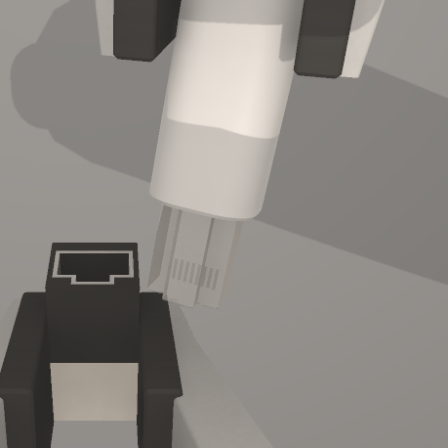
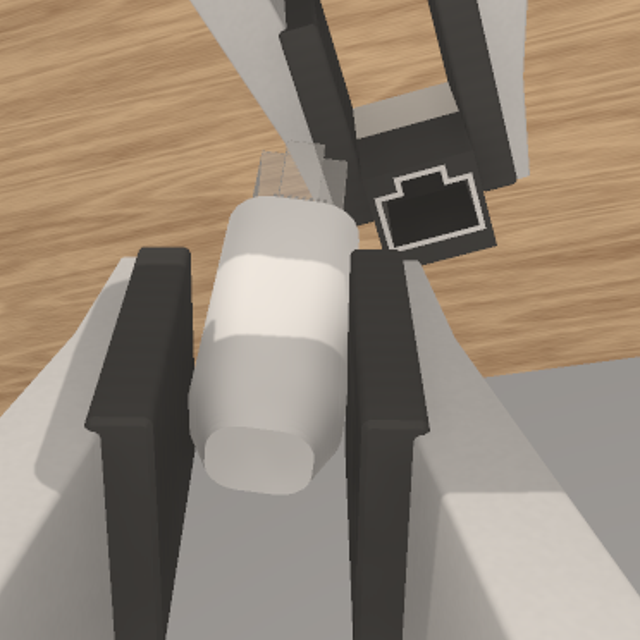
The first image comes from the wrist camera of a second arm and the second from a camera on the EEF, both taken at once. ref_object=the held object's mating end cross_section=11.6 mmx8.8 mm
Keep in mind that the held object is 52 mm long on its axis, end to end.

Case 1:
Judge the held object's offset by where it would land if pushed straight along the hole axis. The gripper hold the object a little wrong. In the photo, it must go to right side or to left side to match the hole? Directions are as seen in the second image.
Right side

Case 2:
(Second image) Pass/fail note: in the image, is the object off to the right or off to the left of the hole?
Off to the left

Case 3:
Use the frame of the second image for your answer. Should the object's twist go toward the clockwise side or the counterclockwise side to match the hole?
counterclockwise

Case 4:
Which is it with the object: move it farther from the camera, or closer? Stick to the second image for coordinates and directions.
Move it farther from the camera, 9 mm.

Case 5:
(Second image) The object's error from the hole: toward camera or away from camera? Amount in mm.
Toward camera, 9 mm.

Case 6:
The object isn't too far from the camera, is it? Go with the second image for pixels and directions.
No, it isn't.

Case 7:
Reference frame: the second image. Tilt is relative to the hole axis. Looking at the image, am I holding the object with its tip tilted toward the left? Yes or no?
No

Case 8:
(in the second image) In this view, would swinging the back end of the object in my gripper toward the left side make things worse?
Yes

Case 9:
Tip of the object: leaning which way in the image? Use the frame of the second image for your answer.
Right

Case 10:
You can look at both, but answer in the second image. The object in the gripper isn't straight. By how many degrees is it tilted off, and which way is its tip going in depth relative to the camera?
11°, tip toward the camera

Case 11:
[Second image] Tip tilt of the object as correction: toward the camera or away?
As correction, the tip should be tilted 11° away from the camera.

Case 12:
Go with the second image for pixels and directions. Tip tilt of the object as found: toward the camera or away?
As found, the tip is tilted 11° toward the camera.
